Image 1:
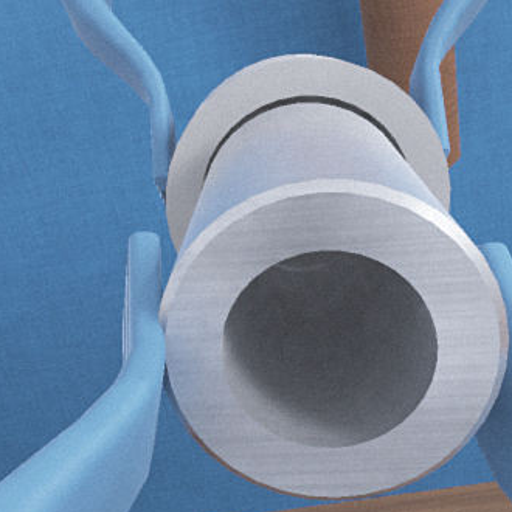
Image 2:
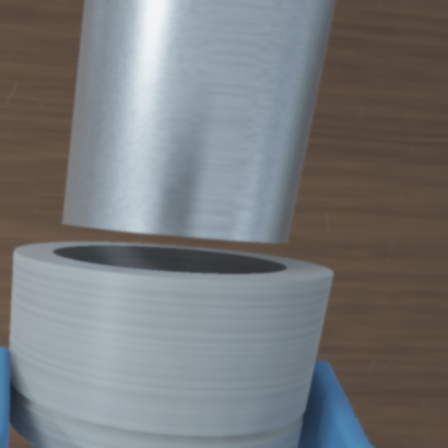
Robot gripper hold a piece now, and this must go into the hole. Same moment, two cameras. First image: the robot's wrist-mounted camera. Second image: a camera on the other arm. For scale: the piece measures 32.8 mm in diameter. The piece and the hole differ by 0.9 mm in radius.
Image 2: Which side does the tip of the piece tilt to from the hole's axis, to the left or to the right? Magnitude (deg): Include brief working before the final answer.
Tip at (170, 232)
20 mm back along its center line: (192, 87)
If it were straight, that would be at (188, 86)
The difference has a component of 3.6 px to the right
At about 7.31 px/mm, that's 3.6 / 7.31 = 0.5 mm
Its back end leans asin(0.5 / 20) = 1° that way, so its tip points to the left
So: 1° left
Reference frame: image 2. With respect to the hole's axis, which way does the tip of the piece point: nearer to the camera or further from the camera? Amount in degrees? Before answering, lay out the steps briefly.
Tip at (170, 232)
20 mm back along its center line: (192, 87)
If it were straight, that would be at (188, 86)
The difference has a component of 0.9 px further from the camera
At about 1.08 px/mm, that's 0.9 / 1.08 = 0.8 mm
Its back end leans asin(0.8 / 20) = 2° that way, so its tip points nearer to the camera
So: 2° nearer
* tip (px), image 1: (304, 205)
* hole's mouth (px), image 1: (305, 201)
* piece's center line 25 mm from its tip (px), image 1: (310, 246)
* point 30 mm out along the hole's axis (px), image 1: (320, 241)
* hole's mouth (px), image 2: (165, 257)
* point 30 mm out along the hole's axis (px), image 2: (192, 36)
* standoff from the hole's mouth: 3.7 mm
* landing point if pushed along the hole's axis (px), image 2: (167, 257)
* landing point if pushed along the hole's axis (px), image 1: (302, 201)
